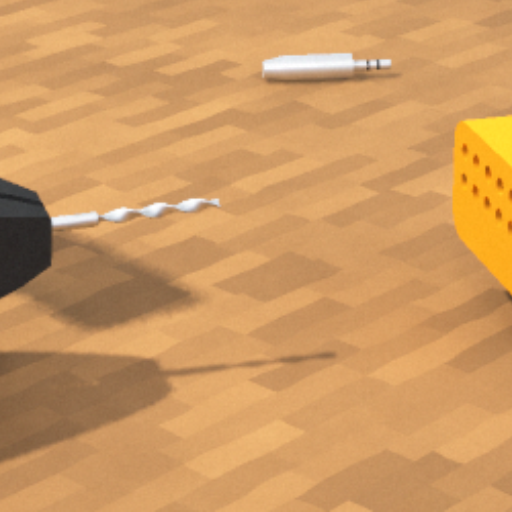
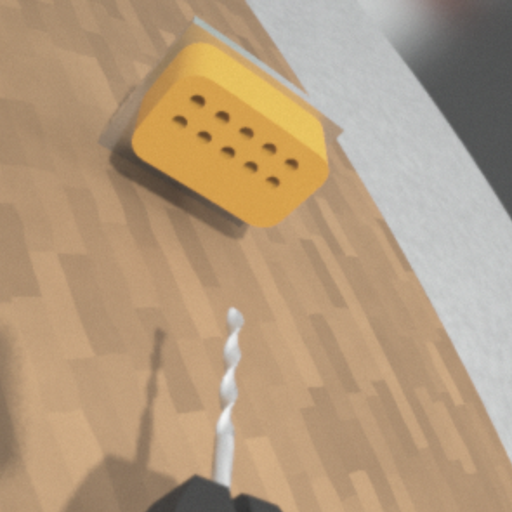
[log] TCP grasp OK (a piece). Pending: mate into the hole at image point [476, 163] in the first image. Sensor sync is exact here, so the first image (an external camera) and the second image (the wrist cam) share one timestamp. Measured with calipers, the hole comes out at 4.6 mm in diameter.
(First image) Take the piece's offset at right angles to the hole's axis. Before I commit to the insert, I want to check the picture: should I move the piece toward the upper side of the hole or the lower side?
Move it toward the upper side in the picture.
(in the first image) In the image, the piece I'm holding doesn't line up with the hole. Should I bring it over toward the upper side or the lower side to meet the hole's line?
upper
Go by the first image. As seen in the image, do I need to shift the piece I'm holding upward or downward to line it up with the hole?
upward
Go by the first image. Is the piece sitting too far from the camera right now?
No
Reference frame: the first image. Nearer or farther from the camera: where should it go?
farther
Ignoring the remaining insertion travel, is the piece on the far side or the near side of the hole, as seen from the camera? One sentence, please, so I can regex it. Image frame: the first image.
It is on the near side.
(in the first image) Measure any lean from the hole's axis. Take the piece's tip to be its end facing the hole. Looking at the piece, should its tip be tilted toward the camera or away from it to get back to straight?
away
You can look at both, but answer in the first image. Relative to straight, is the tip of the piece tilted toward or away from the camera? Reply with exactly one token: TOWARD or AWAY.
TOWARD
